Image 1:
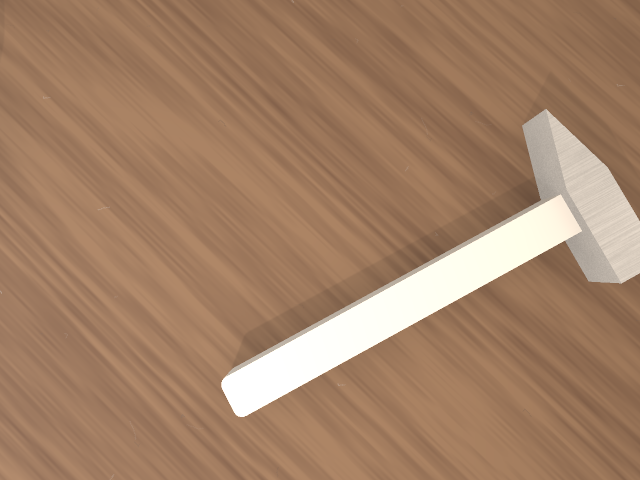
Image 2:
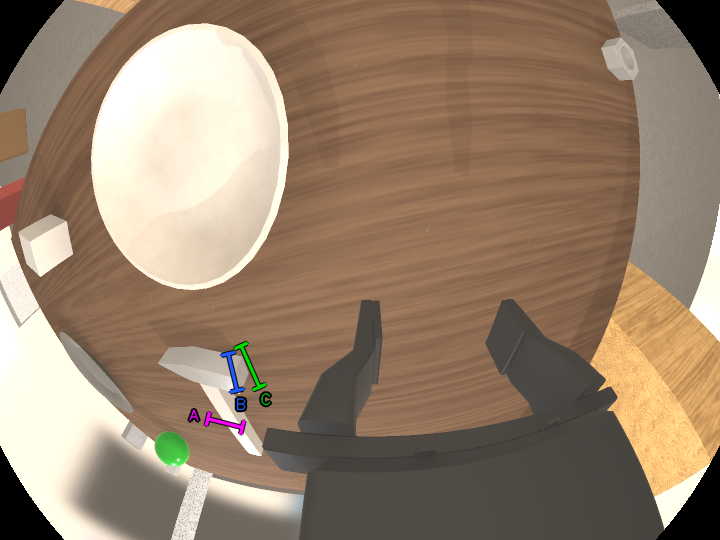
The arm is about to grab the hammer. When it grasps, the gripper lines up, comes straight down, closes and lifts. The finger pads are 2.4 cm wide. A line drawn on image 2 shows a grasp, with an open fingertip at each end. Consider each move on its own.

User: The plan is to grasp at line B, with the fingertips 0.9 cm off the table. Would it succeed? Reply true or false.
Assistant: true

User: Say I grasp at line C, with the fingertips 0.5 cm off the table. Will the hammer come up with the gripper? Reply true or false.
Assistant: true

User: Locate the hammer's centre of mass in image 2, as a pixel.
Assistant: (210, 376)
